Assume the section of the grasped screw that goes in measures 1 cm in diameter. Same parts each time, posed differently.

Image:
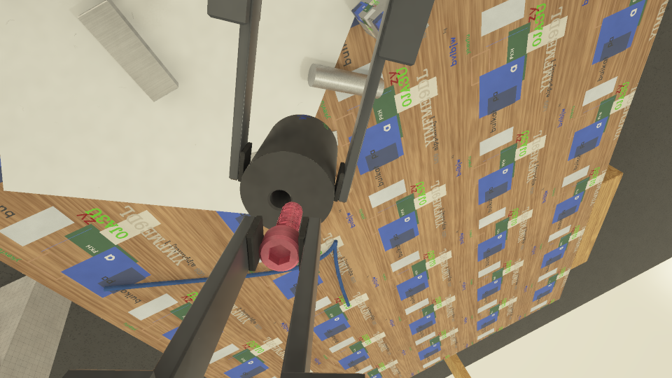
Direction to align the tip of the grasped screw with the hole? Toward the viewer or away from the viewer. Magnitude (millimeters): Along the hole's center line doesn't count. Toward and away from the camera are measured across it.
Away, 3.4 mm
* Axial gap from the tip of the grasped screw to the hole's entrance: 11.2 mm

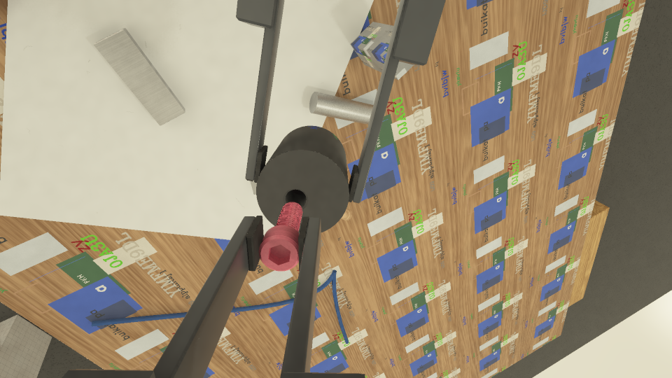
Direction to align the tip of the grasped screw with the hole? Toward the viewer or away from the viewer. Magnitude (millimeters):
0.0 mm
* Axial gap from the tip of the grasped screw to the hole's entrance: 13.2 mm

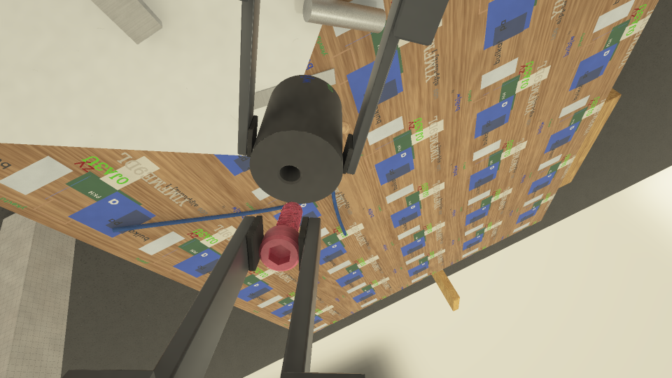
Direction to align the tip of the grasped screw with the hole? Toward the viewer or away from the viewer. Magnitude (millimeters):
Toward, 3.5 mm
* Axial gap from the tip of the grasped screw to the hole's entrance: 21.7 mm

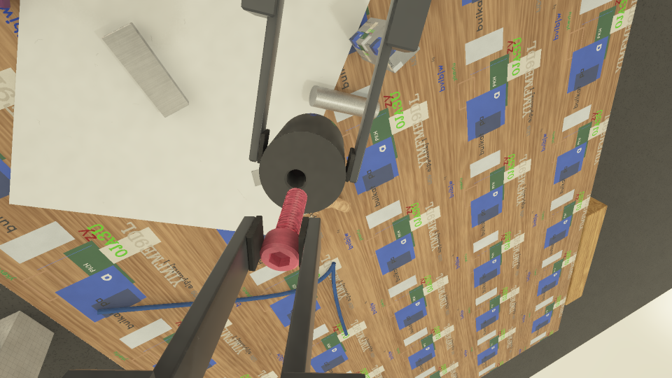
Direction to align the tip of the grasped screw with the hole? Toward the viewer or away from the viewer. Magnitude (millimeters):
Away, 3.0 mm
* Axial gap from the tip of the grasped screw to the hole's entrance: 28.3 mm

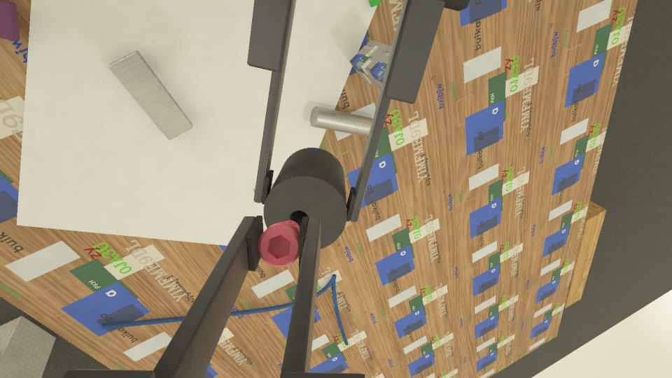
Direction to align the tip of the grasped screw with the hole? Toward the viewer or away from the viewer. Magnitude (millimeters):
Away, 8.7 mm
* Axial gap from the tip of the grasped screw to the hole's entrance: 29.4 mm
